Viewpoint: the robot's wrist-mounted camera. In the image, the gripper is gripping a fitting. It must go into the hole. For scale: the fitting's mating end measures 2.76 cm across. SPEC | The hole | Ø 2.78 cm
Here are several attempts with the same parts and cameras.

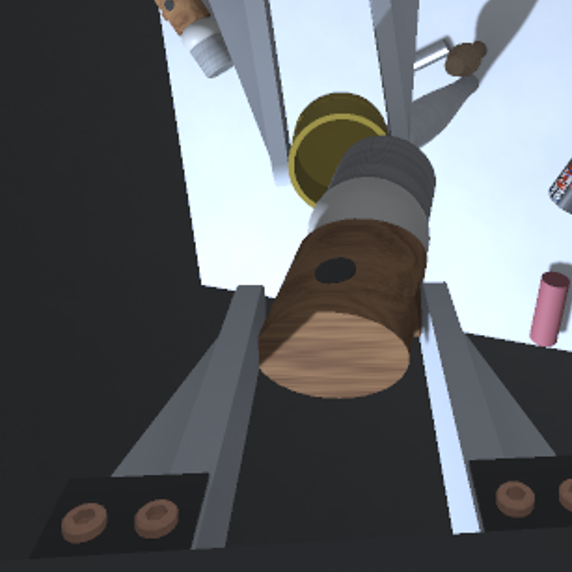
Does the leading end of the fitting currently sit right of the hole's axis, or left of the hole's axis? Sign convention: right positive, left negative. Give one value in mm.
12.1

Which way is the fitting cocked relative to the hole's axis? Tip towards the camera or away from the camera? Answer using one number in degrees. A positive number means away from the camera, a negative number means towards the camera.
-10
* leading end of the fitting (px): (387, 177)
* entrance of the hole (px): (342, 165)

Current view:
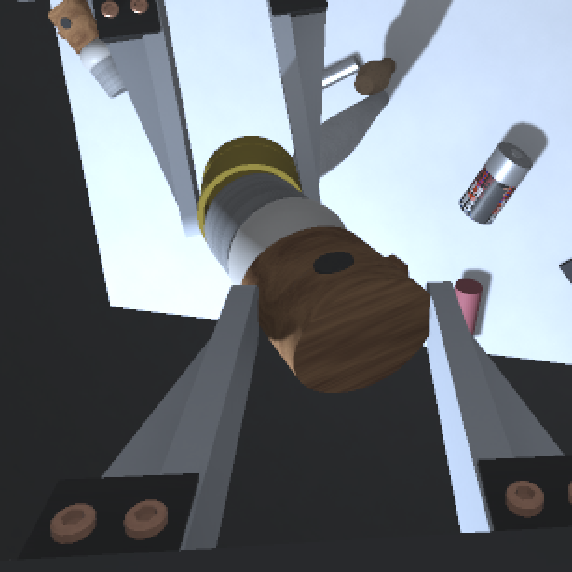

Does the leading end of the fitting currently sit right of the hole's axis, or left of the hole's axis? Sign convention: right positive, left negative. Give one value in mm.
0.3

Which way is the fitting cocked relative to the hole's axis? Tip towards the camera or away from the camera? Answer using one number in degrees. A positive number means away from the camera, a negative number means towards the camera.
0
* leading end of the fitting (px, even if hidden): (254, 220)
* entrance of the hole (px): (252, 214)

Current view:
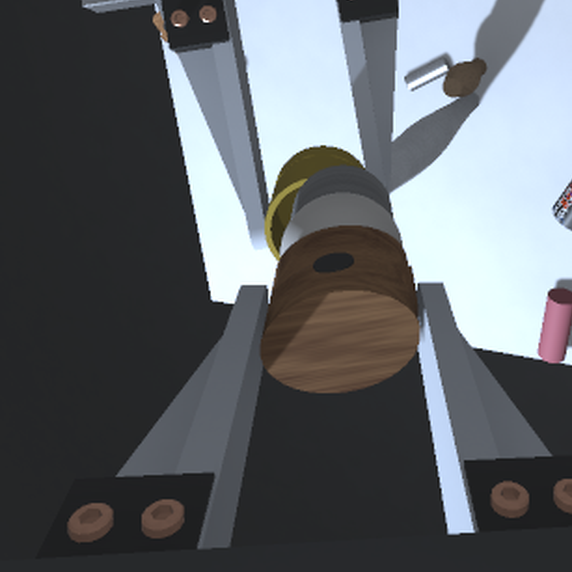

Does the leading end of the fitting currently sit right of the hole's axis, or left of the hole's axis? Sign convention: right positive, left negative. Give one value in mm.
6.1

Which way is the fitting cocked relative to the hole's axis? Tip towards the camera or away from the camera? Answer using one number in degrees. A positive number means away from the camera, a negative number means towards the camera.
0
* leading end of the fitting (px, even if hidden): (342, 209)
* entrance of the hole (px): (320, 228)

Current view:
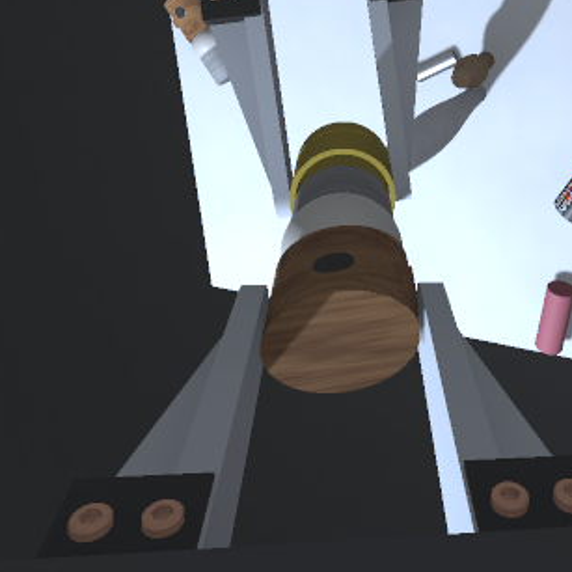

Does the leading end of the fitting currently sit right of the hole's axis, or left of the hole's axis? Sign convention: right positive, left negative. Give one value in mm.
0.0

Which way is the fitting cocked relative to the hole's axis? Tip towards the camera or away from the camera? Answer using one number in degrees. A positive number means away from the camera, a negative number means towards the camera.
0
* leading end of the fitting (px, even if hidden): (342, 209)
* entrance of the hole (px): (343, 199)

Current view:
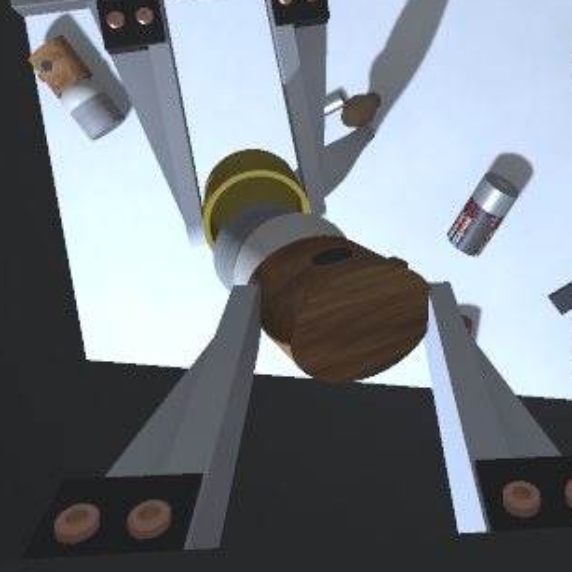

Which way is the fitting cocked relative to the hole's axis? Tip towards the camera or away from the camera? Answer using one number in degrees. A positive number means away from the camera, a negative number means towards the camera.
4
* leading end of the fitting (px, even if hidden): (262, 250)
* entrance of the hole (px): (258, 221)

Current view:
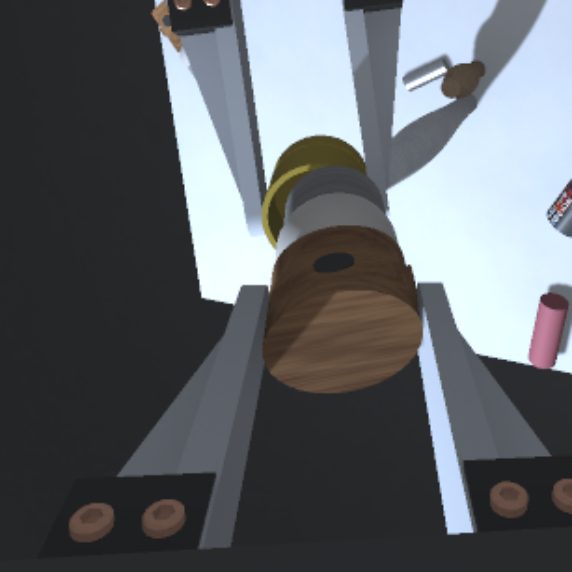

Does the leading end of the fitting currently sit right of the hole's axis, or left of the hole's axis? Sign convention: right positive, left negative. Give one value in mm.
4.8

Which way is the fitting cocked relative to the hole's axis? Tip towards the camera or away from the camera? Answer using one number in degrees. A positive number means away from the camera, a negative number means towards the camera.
0
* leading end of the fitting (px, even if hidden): (335, 210)
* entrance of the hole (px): (317, 216)

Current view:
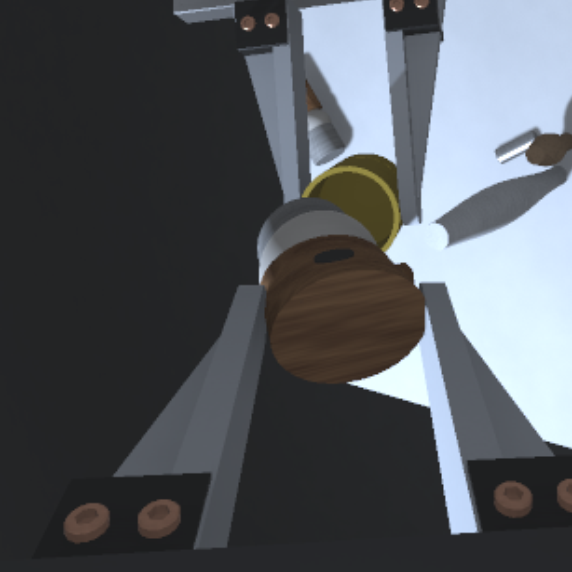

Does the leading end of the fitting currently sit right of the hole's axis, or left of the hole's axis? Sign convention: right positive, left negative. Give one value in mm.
-8.8

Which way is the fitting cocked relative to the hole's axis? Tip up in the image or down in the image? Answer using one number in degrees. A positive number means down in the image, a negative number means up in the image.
1
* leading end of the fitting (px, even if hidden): (307, 244)
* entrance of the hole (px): (348, 217)

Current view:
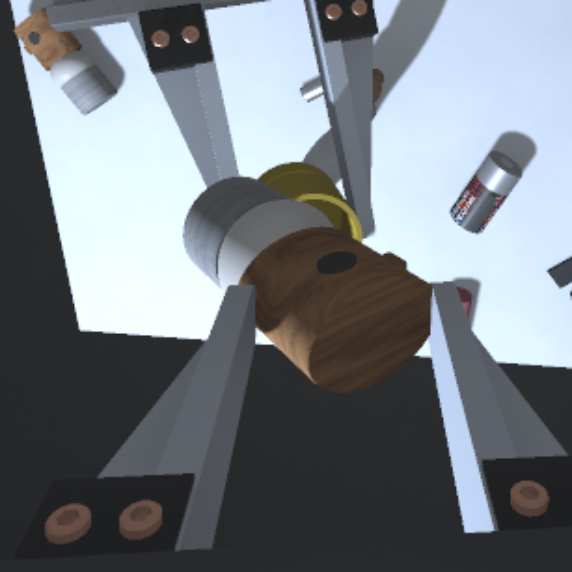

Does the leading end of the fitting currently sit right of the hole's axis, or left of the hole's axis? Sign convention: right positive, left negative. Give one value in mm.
-18.1

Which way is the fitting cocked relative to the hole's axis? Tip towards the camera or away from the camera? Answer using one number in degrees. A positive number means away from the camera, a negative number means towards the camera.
-5
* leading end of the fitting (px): (232, 224)
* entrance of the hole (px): (310, 244)
